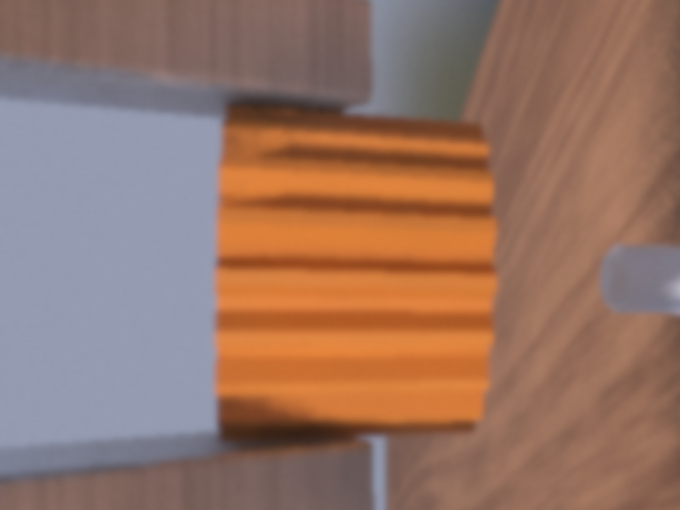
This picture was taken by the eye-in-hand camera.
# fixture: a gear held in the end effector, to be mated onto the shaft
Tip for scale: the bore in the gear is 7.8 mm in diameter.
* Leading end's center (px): x=472, y=277
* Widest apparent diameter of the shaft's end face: 46 px
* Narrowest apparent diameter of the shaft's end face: 11 px
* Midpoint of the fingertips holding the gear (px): x=330, y=273
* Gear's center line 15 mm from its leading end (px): x=298, y=273
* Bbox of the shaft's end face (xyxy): [600, 255, 611, 301]
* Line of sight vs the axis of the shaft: 77°
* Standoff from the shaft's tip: 14 mm
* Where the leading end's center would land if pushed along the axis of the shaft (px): x=612, y=280
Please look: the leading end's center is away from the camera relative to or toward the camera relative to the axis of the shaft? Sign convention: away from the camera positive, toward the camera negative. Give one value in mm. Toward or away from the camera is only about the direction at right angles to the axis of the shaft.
-3
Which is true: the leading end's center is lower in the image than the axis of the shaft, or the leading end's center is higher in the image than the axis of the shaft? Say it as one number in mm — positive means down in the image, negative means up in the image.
0
